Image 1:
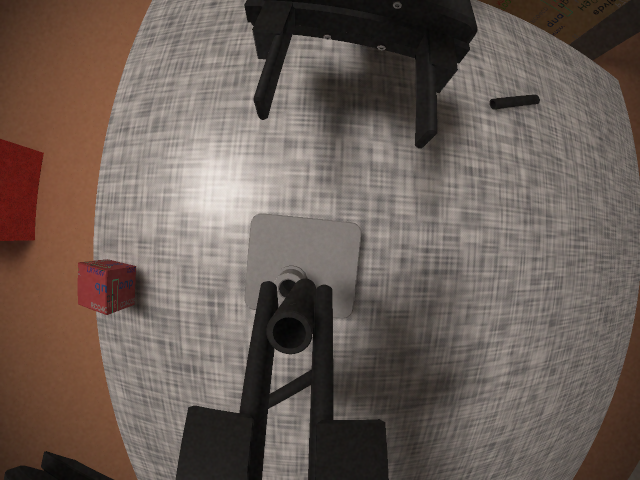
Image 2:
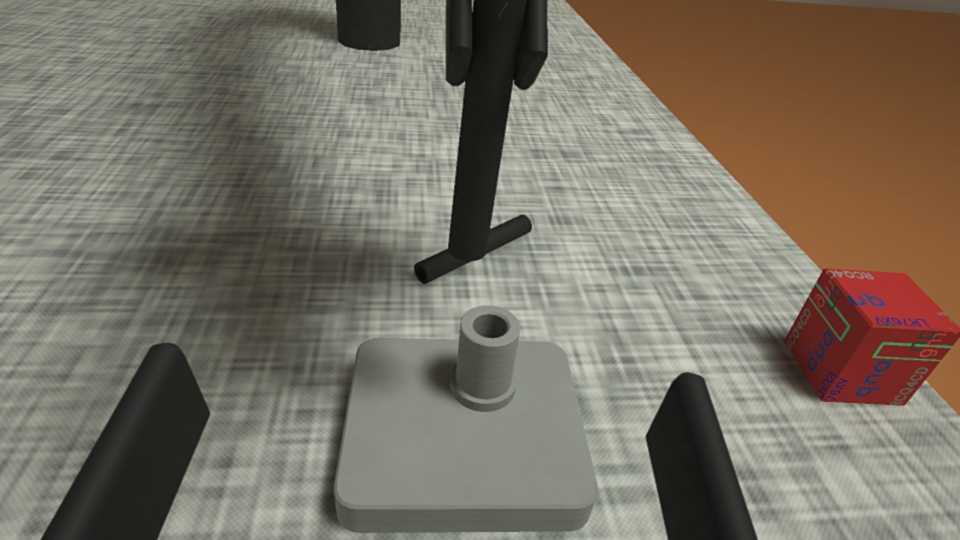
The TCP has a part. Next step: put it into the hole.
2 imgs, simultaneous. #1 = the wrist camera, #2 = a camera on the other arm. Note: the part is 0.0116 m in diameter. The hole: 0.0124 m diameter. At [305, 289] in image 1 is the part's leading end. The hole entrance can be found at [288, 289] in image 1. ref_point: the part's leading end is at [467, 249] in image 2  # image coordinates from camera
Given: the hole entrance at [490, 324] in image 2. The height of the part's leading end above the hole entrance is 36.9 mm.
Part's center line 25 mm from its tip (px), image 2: [476, 175]
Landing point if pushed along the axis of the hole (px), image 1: [306, 279]
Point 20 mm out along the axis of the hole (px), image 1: [285, 295]
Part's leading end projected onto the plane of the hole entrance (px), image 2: [459, 339]
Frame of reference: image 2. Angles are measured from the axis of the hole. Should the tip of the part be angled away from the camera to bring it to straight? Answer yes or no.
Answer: no
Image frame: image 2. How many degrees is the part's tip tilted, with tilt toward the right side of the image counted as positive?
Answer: -2°
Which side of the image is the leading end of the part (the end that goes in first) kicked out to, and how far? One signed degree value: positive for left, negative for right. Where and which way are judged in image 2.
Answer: 2°
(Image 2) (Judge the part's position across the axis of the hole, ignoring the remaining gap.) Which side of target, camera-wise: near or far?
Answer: Near.
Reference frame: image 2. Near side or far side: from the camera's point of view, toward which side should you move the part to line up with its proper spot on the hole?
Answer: Far side
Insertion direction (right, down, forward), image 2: [-0.08, 0.80, 0.60]
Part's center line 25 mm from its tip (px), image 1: [302, 297]
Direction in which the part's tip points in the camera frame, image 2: [-0.12, 0.77, 0.62]
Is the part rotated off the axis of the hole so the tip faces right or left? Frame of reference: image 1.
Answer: Right
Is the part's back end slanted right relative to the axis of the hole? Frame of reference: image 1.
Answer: No
